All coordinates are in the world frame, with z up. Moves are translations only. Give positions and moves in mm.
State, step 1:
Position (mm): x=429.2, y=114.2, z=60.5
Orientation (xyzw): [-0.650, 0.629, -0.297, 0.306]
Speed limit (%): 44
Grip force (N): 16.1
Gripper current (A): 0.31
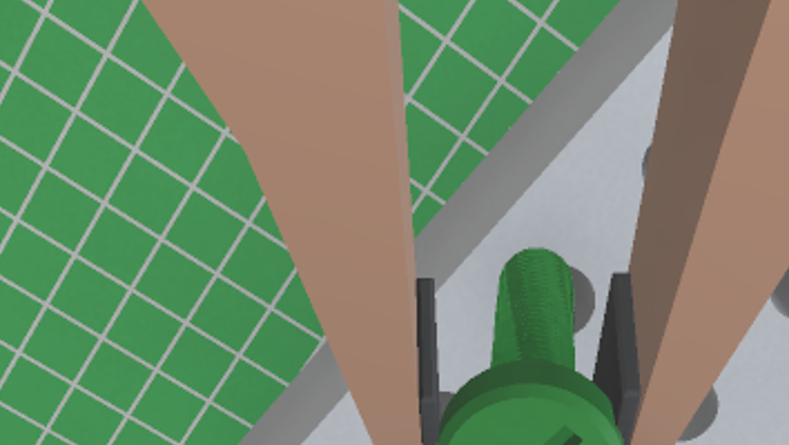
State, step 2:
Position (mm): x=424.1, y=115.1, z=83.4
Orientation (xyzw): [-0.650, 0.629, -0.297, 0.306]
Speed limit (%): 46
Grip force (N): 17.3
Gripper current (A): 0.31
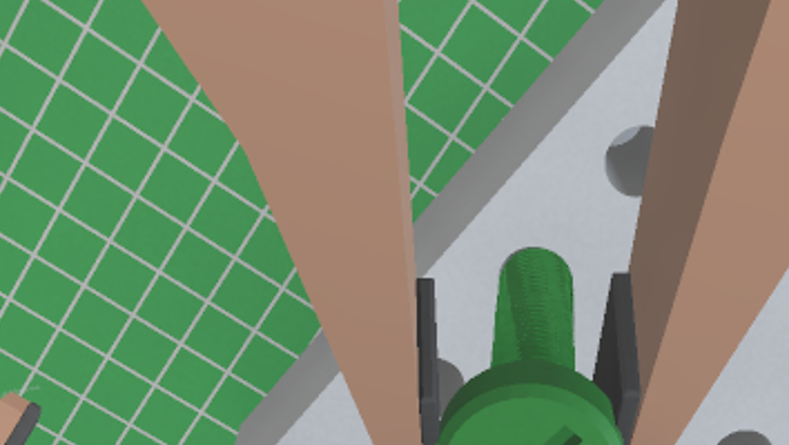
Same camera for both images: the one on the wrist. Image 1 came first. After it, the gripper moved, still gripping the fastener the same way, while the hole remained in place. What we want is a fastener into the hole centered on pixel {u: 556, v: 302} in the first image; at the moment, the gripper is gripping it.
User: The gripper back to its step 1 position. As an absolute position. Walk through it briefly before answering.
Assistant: Now at x=424.1, y=115.1, z=83.4
Move by x=5.1, y=-0.9, z=-22.9
x: 424.1 + 5.1 = 429.2
y: 115.1 - 0.9 = 114.2
z: 83.4 - 22.9 = 60.5
Answer: x=429.2, y=114.2, z=60.5
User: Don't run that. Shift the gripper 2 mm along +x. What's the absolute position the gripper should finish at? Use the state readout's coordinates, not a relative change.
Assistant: x=426.1, y=115.1, z=83.4
